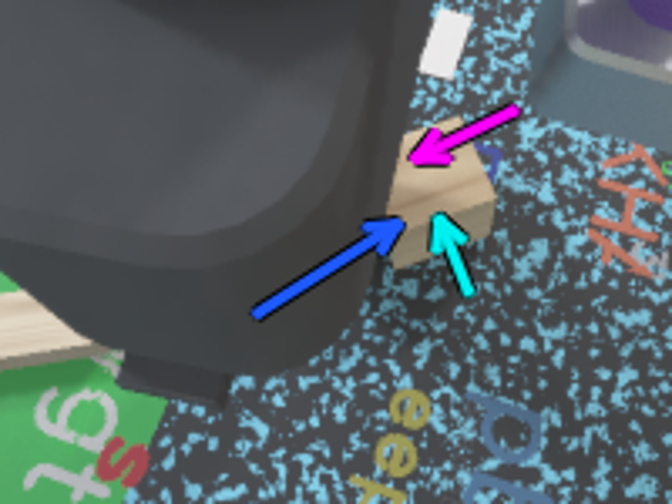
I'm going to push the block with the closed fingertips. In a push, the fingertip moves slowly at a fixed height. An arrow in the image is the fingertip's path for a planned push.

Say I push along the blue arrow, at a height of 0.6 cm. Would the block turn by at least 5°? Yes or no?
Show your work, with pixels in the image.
The push goes from (257, 313) to (397, 224).
In the image, it goes mostly right.
The center of mass is at (427, 193). Projected to the push's height, it's at (427, 205).
The push's line passes through the center of mass.
Pushing right, through the center of mass, slides it with almost no turn.
Answer: No
